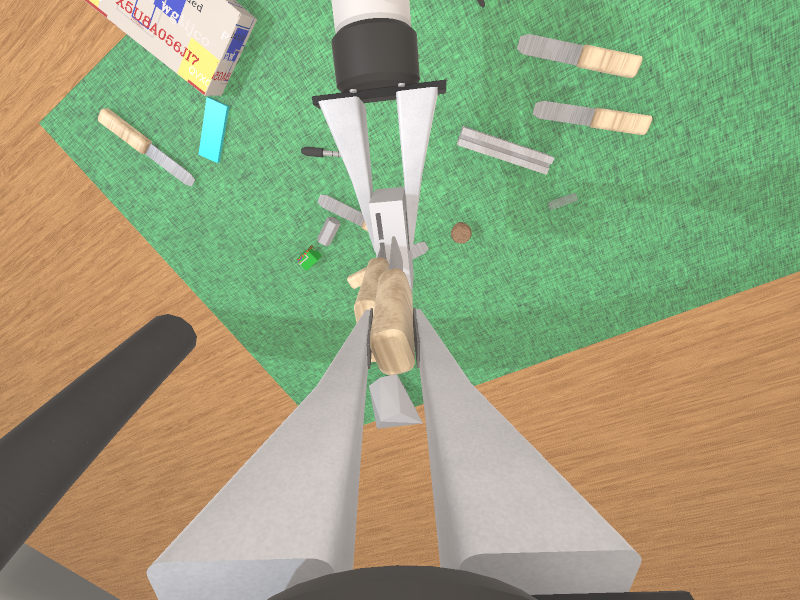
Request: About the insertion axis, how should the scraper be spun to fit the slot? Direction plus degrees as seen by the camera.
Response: CW 12°
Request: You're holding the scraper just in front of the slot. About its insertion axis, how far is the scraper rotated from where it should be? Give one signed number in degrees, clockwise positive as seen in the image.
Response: -12°
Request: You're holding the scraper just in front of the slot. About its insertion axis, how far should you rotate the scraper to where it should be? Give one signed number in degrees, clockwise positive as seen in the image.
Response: +12°
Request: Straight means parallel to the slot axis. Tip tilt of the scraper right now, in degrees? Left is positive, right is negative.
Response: +2°
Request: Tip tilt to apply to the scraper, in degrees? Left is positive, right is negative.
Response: -2°
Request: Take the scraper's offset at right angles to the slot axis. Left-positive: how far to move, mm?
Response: 15.6 mm
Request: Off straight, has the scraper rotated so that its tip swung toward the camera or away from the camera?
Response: Away from the camera
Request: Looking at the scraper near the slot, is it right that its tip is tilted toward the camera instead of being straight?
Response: No
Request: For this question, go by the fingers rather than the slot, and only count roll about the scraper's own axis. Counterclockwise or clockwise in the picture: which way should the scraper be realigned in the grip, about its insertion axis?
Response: clockwise
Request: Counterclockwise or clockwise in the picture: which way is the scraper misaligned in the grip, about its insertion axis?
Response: counterclockwise
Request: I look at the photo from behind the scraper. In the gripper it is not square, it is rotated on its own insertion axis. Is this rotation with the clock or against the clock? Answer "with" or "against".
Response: against
